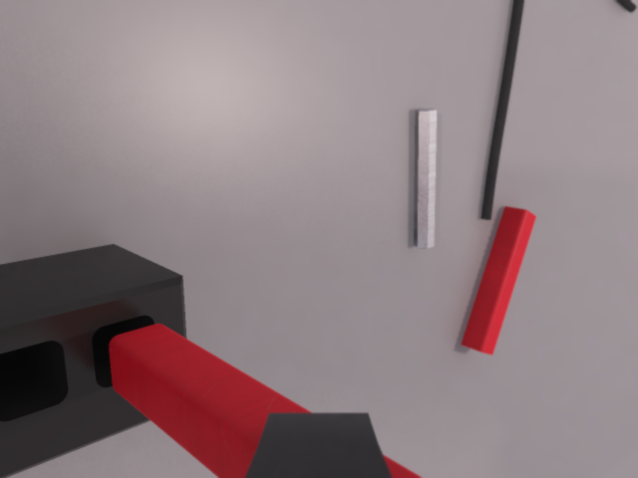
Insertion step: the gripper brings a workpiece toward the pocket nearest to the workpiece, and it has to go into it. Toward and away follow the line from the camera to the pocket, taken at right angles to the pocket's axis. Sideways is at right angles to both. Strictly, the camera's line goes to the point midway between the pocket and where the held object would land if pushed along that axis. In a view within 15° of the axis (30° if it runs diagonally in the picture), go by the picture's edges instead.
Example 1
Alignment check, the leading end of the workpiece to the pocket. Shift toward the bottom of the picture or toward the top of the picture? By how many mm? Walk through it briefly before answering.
Tip at [139, 356], pocket at [126, 351]
Gap along the axis ≈ 6.4 mm
Pushed straight in, it lands at [127, 348]
Its miss has a component of 3.0 px toward the top of the picture
Scale that way ≈ 4.31 px/mm
Offset = 3.0 / 4.31 = 0.7 mm
=> down, 0.7 mm

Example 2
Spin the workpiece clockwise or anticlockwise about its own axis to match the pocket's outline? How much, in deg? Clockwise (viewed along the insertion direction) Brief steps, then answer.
Across its tip, its midline runs from [111, 365] to [164, 348]
Matched to the pocket, that would run from [111, 365] to [164, 348]
So it's rolled about 0°
=> 0°
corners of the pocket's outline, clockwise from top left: [90, 329], [153, 312], [158, 370], [97, 391]
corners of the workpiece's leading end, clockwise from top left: [109, 338], [162, 322], [166, 373], [114, 392]
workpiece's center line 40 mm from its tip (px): [236, 425]
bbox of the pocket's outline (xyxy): [90, 312, 158, 391]
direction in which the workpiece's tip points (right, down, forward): [-0.68, -0.19, 0.71]
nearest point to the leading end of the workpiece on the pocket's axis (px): [137, 359]
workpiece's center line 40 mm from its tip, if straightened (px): [234, 426]
